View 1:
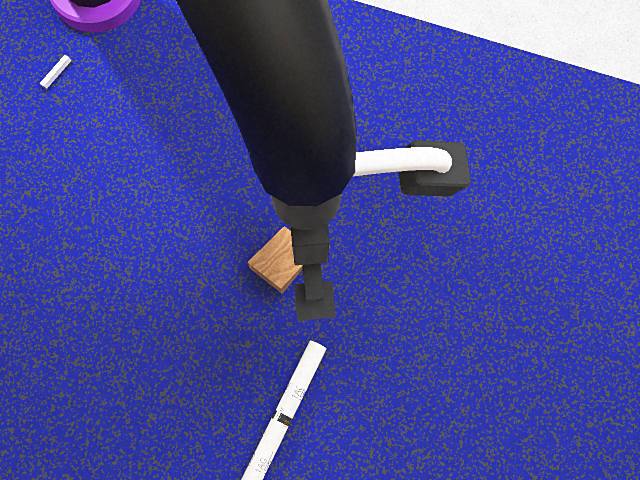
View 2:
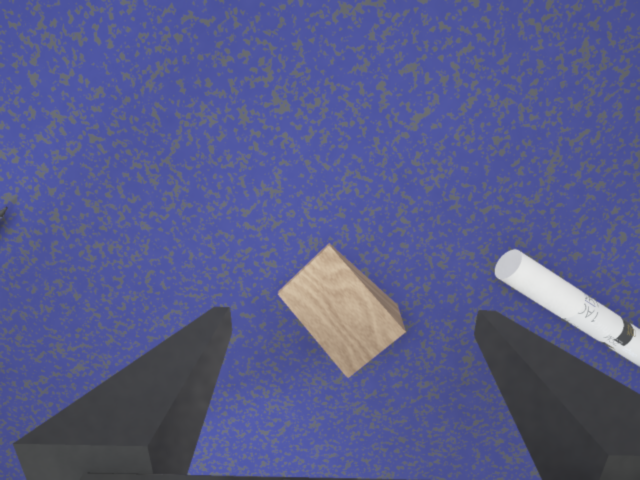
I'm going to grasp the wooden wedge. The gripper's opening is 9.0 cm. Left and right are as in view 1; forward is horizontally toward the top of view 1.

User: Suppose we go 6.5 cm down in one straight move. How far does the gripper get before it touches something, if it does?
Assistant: About 5.7 cm
